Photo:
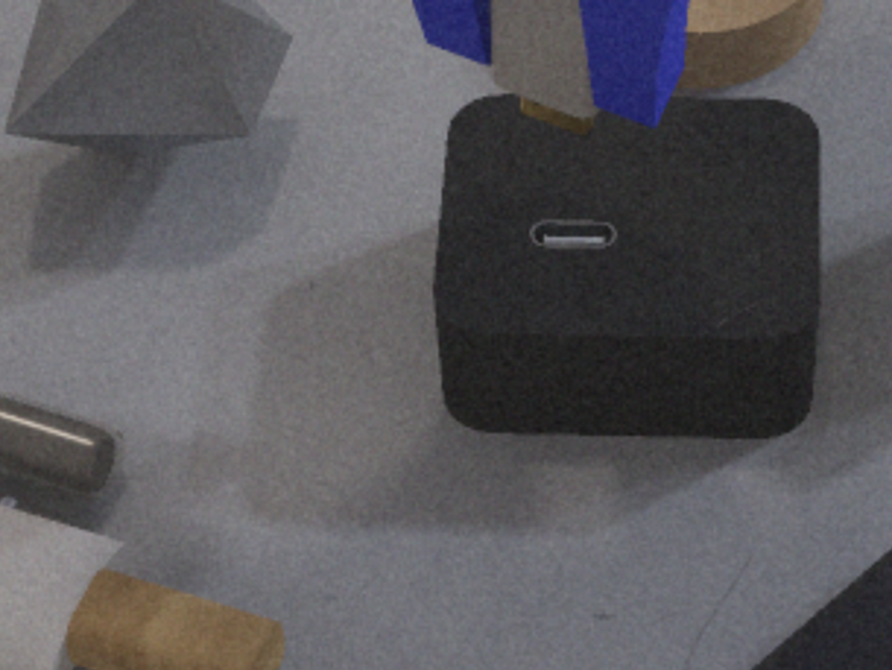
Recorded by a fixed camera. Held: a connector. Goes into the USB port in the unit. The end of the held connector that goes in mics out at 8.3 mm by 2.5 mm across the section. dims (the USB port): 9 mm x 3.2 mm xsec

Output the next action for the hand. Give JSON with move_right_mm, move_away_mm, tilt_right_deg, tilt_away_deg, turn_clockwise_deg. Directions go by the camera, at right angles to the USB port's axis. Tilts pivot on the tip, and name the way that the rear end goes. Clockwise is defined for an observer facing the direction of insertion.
{"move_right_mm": 1.4, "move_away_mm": -6.0, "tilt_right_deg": -1, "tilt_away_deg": 8, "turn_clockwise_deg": -22}
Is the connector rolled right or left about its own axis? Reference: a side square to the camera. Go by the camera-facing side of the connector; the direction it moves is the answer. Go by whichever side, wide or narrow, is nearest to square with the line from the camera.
left
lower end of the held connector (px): [556, 116]
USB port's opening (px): [573, 234]
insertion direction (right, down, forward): [0.02, 0.54, 0.84]
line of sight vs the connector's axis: 37 degrees
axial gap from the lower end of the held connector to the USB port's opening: 12.2 mm
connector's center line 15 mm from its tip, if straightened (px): [552, 14]
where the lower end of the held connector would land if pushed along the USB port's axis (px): [559, 194]
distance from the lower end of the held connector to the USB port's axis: 6.2 mm
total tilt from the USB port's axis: 8 degrees
